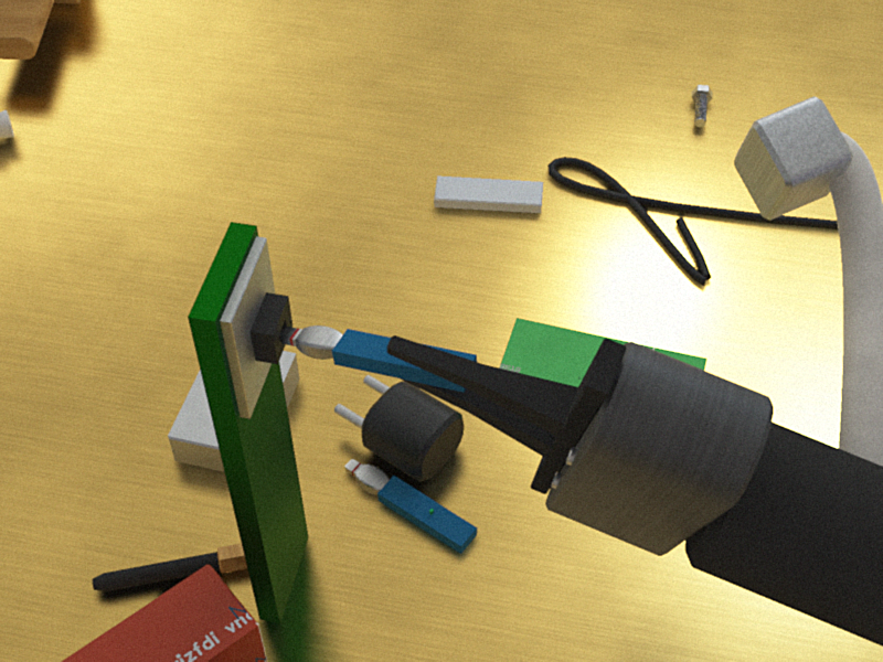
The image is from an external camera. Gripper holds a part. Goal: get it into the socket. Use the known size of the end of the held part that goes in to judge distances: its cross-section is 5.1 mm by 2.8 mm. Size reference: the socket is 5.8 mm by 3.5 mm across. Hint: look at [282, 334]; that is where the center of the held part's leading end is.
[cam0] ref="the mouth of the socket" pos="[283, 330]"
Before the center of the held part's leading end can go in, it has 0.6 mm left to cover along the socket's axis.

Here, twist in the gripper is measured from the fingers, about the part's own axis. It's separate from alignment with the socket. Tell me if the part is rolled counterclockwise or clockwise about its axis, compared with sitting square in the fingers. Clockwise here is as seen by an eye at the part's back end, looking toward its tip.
clockwise
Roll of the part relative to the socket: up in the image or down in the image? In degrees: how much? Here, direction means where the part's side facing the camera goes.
Hard to tell from this view: probably between 23° up and 8° down. A closer look or another angle would help.
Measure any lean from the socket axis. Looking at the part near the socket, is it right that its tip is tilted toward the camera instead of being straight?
No
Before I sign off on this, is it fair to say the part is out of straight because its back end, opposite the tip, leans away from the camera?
No
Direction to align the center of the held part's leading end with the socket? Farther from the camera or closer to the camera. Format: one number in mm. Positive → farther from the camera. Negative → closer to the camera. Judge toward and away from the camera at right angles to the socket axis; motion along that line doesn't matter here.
2.4
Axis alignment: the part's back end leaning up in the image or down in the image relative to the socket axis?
down
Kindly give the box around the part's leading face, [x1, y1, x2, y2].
[278, 327, 286, 341]
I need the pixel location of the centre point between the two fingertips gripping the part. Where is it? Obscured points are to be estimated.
[388, 353]
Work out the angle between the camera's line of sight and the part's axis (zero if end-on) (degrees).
63°
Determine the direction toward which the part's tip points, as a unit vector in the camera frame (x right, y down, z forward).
[-0.92, -0.18, 0.35]
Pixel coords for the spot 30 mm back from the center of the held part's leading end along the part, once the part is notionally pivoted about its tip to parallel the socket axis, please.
[378, 350]
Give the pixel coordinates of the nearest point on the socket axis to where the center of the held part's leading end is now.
[285, 330]
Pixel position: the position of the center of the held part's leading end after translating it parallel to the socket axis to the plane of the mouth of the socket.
[280, 334]
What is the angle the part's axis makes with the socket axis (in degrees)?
12°
